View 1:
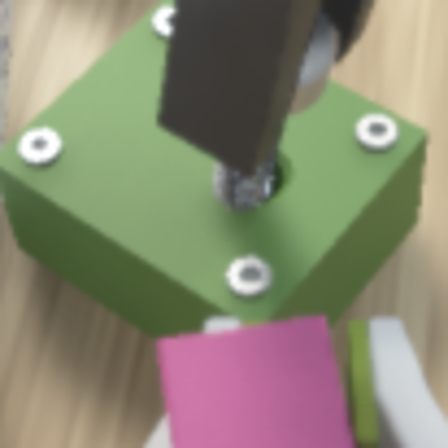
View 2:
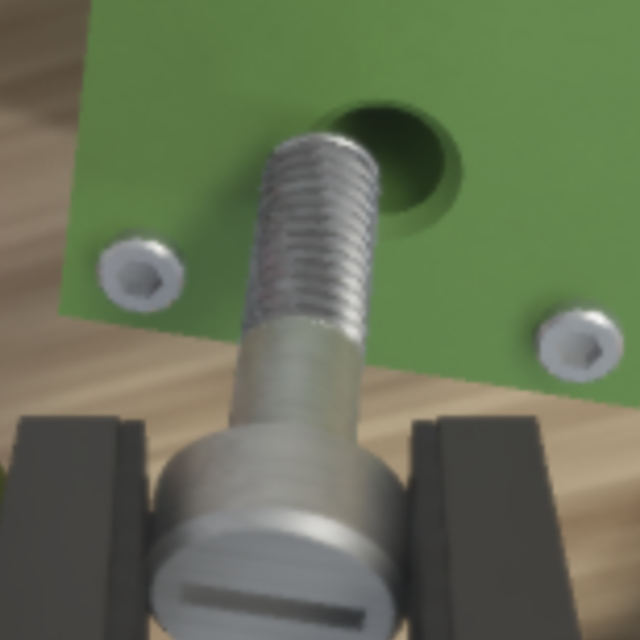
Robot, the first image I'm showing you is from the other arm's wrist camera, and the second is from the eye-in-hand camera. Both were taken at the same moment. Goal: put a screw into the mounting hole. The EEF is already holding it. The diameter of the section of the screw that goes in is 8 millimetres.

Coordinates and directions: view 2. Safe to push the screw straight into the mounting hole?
Not yet. Tilt the screw's back end 11 deg toward the camera, pivoting on its leading end. Shift the screw 3.8 mm right. Then guide it straight in.
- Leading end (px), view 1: (239, 188)
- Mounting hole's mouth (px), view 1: (253, 173)
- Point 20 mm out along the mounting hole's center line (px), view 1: (248, 77)
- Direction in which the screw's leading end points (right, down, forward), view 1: [-0.16, 0.49, 0.86]
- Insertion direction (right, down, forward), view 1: [0.01, 0.58, 0.81]
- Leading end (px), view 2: (322, 172)
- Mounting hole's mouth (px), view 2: (379, 170)
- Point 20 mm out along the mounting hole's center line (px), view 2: (361, 349)
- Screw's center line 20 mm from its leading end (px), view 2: (296, 401)
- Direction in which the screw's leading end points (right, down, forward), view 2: [0.09, -0.62, 0.78]
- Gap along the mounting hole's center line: 0.8 mm
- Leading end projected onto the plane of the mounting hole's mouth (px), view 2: (323, 166)
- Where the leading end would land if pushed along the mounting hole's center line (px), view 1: (240, 191)
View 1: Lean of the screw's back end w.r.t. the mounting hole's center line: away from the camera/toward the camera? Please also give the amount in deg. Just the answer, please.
Toward, 6 deg
